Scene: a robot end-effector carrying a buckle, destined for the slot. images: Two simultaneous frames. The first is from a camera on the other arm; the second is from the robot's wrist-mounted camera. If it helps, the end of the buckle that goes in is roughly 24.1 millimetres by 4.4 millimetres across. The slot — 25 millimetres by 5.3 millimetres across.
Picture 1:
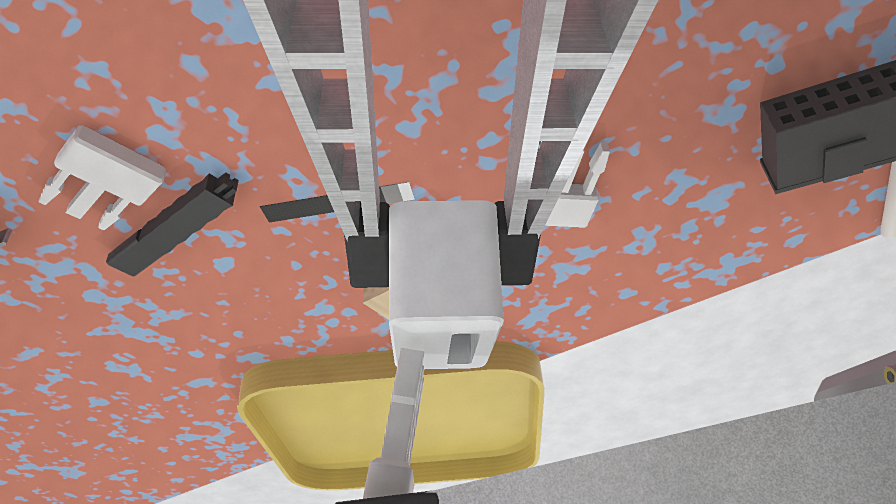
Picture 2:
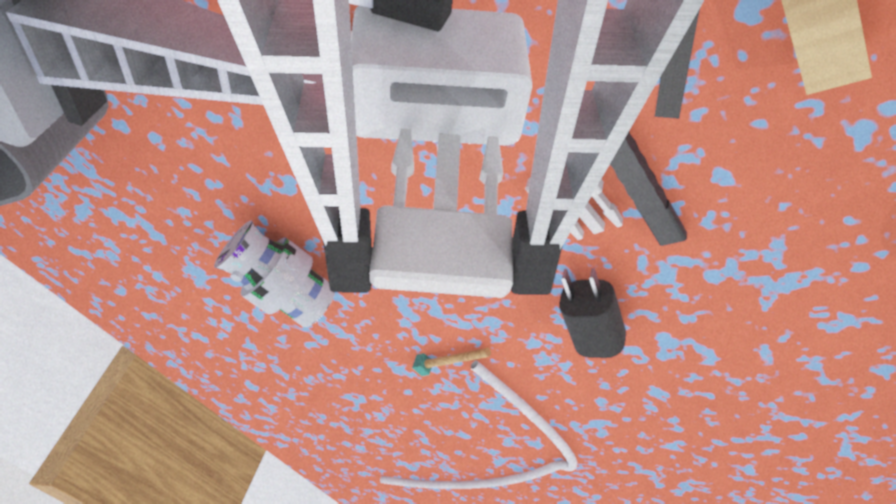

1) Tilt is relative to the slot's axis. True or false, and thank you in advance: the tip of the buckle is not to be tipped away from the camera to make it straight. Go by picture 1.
True
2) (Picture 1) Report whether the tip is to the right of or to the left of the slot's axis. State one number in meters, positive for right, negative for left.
-0.0099
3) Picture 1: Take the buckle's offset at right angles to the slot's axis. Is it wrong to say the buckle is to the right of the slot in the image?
Yes
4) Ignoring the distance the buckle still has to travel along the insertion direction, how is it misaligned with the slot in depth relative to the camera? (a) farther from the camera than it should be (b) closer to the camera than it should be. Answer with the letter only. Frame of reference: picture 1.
a
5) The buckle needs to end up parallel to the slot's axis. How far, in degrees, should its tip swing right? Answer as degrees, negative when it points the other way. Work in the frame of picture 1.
-10
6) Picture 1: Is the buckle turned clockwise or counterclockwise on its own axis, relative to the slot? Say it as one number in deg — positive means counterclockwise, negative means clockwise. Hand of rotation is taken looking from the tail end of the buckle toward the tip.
1
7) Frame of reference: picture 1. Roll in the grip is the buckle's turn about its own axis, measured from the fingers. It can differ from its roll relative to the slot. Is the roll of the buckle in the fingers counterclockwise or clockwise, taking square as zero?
clockwise
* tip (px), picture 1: (413, 365)
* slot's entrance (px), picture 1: (462, 350)
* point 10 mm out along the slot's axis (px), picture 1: (464, 400)
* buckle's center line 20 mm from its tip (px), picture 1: (395, 468)
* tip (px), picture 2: (449, 138)
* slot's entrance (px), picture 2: (448, 95)
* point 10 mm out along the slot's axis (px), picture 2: (449, 127)
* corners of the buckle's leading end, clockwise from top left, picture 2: (400, 128), (498, 136), (496, 148), (400, 140)
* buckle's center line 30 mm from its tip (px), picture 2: (442, 258)
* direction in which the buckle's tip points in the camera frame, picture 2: [0.05, -0.89, 0.46]
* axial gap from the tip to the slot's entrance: 0.0026 m
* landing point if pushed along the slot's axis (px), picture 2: (448, 130)
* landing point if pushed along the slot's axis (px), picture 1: (413, 352)
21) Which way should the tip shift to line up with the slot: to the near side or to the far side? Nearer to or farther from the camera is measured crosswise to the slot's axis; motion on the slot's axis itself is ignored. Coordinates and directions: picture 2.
near side
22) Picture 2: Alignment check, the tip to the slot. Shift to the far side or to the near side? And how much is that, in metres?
near side, 0.0099 m
